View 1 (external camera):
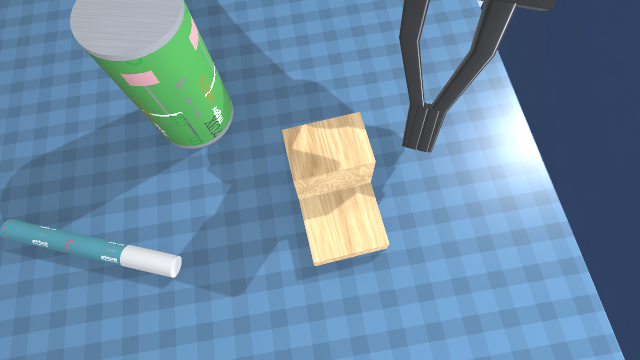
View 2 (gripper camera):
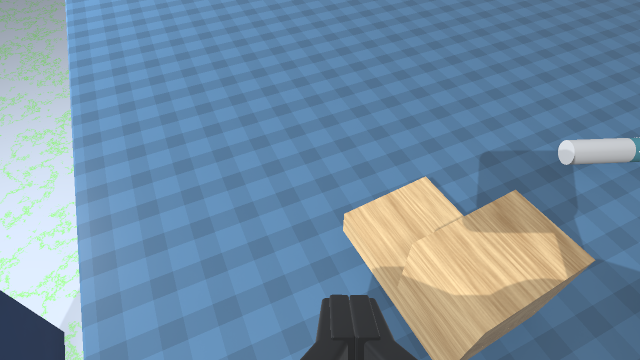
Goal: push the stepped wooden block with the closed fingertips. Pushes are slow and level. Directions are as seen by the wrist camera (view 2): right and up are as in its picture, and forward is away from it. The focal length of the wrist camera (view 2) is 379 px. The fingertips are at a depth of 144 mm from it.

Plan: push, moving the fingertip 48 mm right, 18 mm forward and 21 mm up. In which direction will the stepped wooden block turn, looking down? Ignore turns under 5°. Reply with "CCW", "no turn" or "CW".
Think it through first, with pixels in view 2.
The push goes from [348, 317] to [458, 253].
In view 2, it goes mostly right.
The center of mass is at [457, 268]. Projected to the push's height, it's at [470, 246].
The push's line passes through the center of mass.
Pushing right, through the center of mass, slides it with almost no turn.
Answer: no turn

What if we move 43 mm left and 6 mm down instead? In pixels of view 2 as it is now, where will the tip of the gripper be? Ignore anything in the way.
[236, 334]

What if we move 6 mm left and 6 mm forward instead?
[331, 312]

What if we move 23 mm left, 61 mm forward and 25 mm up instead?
[297, 230]

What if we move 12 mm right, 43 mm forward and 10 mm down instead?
[366, 307]
